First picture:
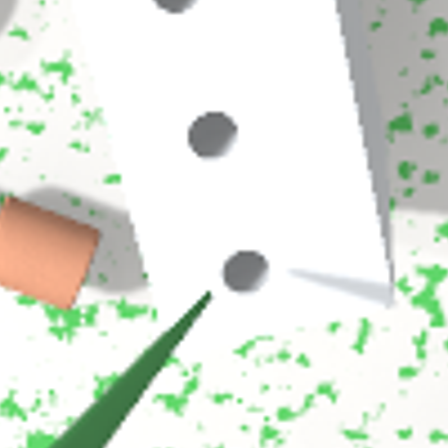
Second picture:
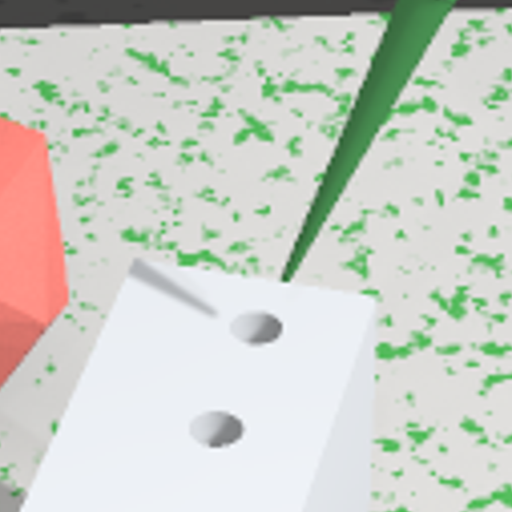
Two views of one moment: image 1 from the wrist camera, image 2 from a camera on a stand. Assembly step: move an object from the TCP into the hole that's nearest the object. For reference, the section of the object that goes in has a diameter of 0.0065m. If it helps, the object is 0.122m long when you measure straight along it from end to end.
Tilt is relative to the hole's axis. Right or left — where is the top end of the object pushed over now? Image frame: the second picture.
It is pushed over to the right.
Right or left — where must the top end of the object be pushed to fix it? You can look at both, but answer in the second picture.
It must be pushed to the left.
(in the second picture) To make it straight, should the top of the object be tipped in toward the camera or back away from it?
It should be tipped 6.1 degrees back away from the camera.
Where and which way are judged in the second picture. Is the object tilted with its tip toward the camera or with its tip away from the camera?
It's tilted 6.1° with its tip away from the camera.
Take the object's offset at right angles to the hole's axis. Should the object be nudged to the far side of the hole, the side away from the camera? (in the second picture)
Yes
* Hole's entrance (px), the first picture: (246, 272)
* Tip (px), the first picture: (208, 295)
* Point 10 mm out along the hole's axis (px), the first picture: (243, 302)
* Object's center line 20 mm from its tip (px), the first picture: (150, 363)
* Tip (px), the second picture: (285, 278)
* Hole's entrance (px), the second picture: (256, 327)
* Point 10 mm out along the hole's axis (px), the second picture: (256, 266)
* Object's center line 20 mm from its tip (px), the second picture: (340, 168)
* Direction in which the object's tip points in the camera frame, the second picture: [-0.29, 0.70, 0.65]
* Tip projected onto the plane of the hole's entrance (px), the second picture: (284, 344)
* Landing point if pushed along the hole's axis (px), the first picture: (212, 264)
